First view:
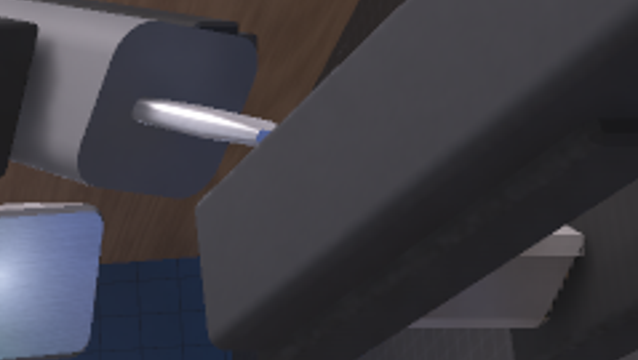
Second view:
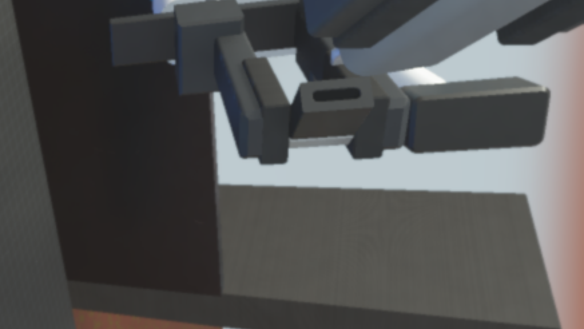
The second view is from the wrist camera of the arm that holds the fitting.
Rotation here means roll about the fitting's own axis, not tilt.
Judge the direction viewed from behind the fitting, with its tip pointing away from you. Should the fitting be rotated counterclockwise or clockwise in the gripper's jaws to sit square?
clockwise
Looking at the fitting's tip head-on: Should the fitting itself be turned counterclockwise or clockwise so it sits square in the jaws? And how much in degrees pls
7.9 degrees counterclockwise
